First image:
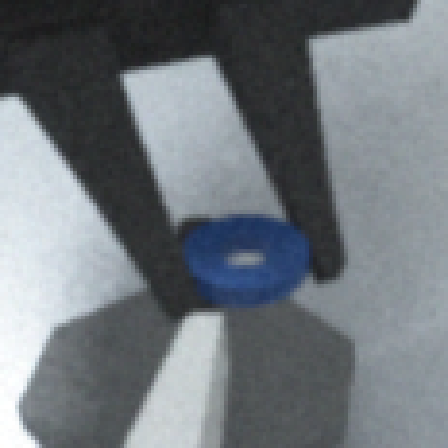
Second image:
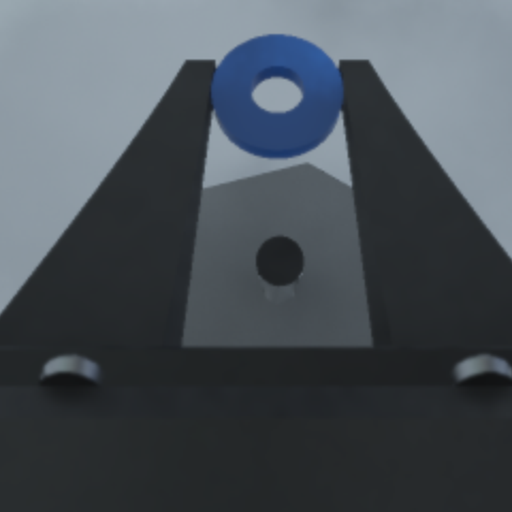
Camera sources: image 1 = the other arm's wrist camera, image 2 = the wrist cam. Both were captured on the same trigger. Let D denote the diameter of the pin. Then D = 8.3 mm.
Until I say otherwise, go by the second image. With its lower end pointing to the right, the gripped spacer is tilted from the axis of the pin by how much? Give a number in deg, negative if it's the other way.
-1
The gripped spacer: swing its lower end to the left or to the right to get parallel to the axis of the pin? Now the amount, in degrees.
right, 1 degree
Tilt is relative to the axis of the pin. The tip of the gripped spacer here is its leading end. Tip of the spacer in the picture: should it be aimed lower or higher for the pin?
higher
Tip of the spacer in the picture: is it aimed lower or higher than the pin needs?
lower
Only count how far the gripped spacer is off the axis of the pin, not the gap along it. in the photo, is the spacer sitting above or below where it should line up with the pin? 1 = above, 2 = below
1
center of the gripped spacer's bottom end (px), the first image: (246, 268)
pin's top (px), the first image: (196, 225)
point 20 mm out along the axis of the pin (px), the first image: (189, 138)
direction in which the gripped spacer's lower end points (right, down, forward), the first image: [-0.04, 0.77, 0.63]
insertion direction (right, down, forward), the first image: [0.00, 0.83, 0.56]
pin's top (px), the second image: (279, 260)
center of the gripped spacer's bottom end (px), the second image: (277, 100)
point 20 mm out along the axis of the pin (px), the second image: (280, 241)
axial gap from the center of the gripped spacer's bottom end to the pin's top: 0.005 m
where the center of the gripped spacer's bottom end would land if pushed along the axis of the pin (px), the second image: (277, 109)
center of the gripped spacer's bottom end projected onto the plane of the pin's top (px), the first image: (247, 290)
